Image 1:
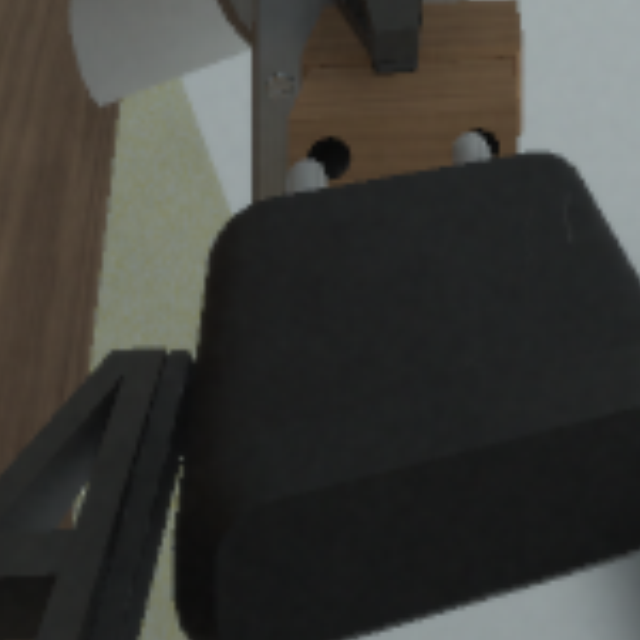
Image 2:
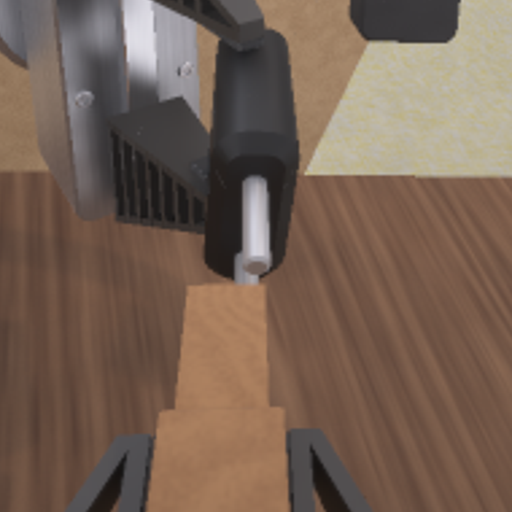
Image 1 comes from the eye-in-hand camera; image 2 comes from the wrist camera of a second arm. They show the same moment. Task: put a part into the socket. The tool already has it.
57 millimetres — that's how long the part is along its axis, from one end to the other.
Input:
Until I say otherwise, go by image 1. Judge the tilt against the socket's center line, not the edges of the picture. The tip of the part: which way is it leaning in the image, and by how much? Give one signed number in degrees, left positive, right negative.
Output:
10°
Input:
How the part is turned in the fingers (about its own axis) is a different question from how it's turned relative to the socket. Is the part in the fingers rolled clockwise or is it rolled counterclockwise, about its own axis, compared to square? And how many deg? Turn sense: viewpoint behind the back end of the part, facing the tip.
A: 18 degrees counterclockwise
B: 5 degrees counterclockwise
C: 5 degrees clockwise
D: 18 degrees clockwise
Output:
B
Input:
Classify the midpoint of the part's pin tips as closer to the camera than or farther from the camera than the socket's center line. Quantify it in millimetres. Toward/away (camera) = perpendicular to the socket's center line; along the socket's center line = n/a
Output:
Closer, 4.0 mm
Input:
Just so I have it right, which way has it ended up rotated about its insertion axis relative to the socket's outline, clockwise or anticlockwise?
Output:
Anticlockwise
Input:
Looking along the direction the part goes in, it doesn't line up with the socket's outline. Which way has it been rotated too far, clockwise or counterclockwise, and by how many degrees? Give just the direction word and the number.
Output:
counterclockwise 2
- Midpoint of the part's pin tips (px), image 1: (388, 162)
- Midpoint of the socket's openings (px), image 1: (404, 154)
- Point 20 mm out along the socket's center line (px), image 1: (392, 232)
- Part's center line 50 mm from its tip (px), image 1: (450, 457)
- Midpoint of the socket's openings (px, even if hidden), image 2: (223, 367)
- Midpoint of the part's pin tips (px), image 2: (251, 308)
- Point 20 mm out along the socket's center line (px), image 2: (226, 266)
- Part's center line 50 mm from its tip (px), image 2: (248, 107)
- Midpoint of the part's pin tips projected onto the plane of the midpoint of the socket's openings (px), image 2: (252, 371)
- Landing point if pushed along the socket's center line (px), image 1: (396, 122)
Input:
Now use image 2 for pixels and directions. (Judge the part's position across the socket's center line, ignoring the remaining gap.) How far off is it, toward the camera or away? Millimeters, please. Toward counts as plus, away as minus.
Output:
-1.1 mm
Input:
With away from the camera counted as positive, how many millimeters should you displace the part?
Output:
-1.1 mm
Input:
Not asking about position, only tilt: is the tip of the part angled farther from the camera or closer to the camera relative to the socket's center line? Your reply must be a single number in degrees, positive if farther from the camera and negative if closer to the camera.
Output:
10
